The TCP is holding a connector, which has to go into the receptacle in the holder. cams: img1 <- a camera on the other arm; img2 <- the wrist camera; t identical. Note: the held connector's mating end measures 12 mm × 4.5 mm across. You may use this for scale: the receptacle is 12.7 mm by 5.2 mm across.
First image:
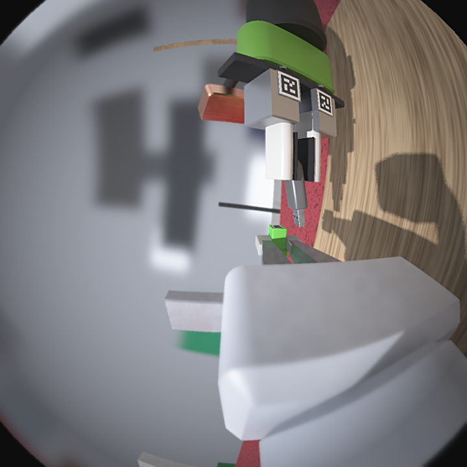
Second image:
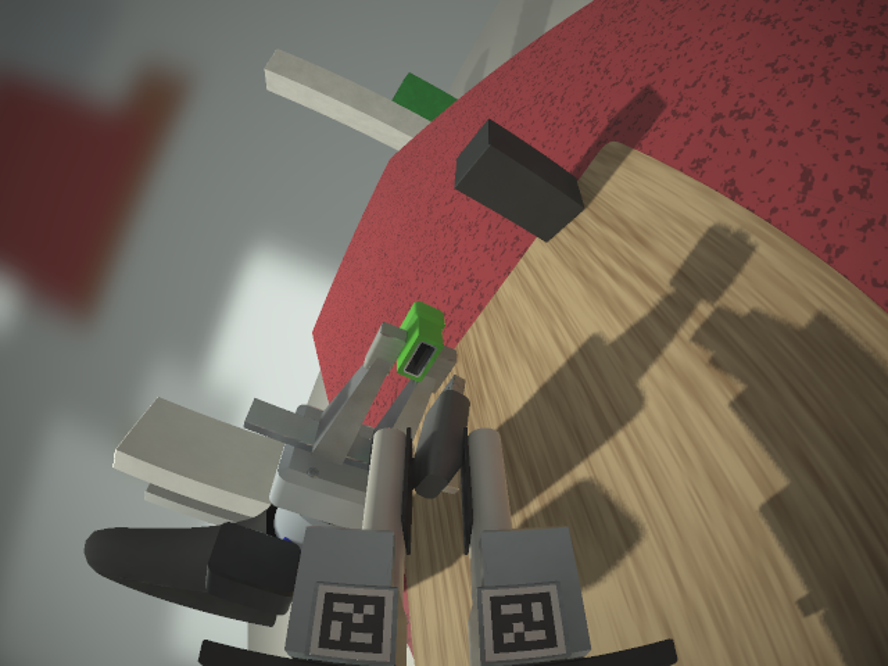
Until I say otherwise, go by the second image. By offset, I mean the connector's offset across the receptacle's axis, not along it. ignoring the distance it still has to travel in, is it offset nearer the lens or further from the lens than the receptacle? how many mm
further from the lens, 12 mm

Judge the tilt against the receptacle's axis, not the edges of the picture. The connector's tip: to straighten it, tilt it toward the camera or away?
Toward, by 2°.

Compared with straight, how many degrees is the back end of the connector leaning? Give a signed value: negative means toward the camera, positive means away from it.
-2°

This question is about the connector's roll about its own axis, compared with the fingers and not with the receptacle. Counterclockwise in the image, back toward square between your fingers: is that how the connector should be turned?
Yes

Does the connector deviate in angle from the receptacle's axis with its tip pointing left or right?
right
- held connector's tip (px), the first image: (299, 224)
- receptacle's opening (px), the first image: (277, 226)
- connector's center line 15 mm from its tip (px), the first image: (297, 203)
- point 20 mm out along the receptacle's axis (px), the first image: (278, 197)
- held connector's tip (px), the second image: (451, 388)
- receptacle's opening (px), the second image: (419, 359)
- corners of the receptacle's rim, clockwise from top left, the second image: (421, 342), (435, 348), (418, 376), (404, 370)
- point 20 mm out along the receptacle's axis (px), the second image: (421, 396)
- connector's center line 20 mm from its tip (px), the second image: (444, 426)
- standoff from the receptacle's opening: 2 mm
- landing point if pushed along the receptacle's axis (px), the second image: (451, 384)
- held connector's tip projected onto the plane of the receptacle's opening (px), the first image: (299, 228)

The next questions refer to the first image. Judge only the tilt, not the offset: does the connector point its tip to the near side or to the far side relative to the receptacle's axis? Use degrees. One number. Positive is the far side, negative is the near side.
7

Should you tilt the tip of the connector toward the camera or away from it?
toward
